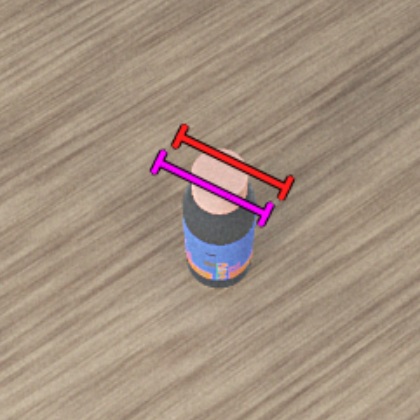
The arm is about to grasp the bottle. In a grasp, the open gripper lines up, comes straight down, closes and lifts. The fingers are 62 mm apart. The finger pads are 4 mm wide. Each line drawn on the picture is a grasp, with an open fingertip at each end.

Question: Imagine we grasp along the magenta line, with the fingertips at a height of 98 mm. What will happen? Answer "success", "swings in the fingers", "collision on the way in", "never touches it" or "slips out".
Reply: success
